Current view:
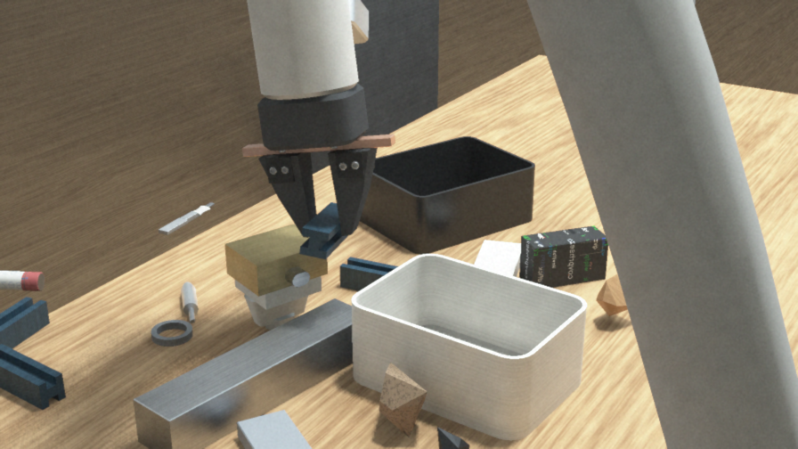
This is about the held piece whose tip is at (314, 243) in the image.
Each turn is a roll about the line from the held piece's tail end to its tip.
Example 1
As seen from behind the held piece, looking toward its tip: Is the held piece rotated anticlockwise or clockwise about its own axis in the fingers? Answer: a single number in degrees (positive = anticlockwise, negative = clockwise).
15

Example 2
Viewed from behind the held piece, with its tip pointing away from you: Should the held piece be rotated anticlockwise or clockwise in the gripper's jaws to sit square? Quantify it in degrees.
15° clockwise

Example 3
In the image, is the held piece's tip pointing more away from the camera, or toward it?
toward
